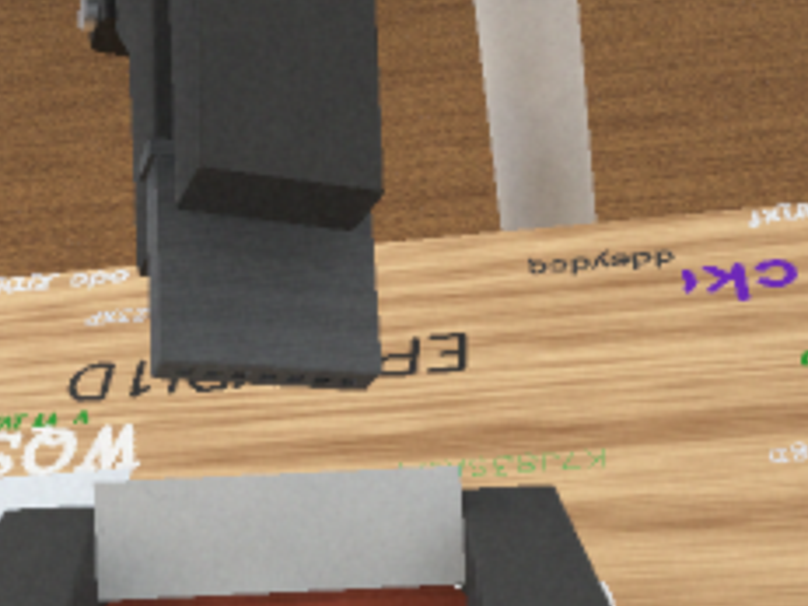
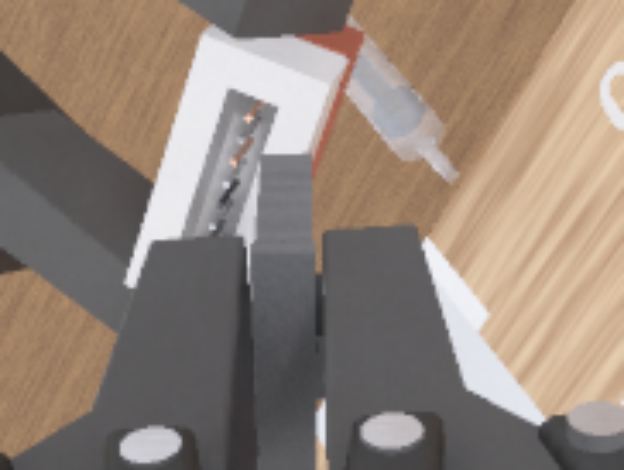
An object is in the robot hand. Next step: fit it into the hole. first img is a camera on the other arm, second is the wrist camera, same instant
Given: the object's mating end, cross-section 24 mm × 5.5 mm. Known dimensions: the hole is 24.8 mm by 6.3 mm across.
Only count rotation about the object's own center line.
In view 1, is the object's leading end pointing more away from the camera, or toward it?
toward
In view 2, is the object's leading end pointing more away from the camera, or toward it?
away
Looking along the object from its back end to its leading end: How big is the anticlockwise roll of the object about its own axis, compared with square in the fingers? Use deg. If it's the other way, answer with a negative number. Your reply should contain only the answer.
-3
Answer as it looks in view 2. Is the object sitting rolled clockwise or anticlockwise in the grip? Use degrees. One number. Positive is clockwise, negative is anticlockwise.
3
